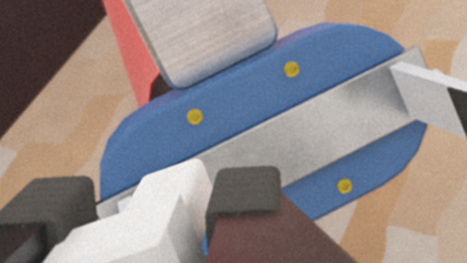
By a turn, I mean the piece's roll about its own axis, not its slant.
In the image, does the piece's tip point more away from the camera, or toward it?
away
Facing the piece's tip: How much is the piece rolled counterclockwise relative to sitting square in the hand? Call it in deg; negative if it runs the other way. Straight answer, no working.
-16
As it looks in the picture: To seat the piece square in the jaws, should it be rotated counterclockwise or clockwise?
clockwise
